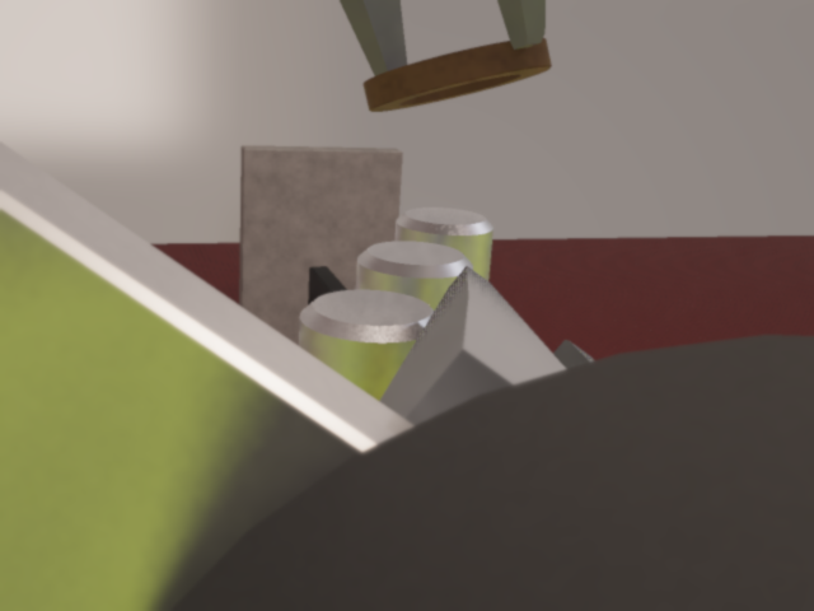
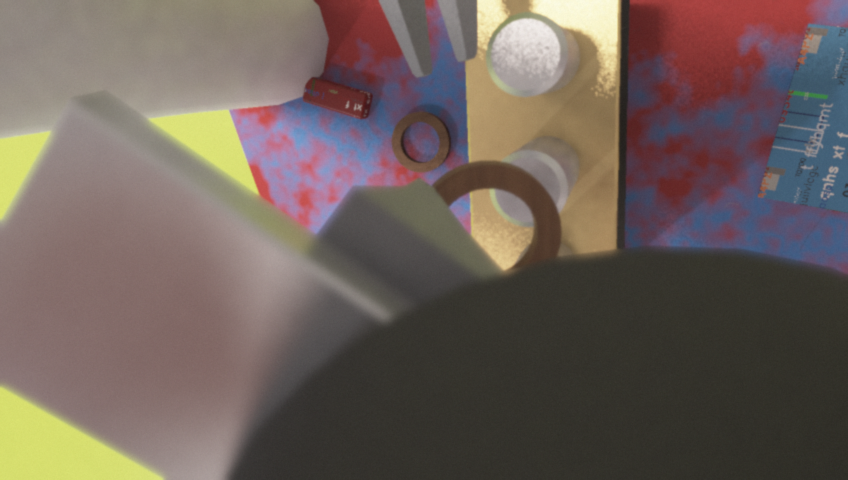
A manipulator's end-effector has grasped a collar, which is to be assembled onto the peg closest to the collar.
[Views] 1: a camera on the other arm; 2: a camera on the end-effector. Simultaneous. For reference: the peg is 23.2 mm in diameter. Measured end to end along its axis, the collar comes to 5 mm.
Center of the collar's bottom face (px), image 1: x=459, y=90
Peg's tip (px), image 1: x=415, y=252
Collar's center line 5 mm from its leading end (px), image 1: x=454, y=64
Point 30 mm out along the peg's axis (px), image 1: x=426, y=99
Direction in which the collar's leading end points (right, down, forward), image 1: [0.23, 0.97, 0.13]
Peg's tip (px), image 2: x=526, y=190
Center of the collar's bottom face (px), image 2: x=485, y=230
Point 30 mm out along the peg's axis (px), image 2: x=508, y=211
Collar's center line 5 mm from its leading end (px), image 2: x=487, y=236
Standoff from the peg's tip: 31.8 mm
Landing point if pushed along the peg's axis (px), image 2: x=508, y=205
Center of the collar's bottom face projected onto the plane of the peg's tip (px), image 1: x=447, y=250

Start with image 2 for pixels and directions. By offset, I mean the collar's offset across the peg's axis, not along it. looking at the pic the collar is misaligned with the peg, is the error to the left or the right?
to the left

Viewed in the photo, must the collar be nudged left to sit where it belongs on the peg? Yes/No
No

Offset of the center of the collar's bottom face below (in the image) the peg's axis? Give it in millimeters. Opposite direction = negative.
4.9

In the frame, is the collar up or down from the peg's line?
It's down from the line in the frame.

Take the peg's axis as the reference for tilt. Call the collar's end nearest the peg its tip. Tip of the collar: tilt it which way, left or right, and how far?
18° to the right

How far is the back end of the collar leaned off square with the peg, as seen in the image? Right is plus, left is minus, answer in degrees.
18°

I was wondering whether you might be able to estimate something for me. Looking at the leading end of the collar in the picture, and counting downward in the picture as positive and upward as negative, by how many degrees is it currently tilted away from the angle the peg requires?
-5°

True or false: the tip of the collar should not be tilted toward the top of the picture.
True

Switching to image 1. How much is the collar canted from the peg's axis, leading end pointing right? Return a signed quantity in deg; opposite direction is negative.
17

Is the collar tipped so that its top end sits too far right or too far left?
left
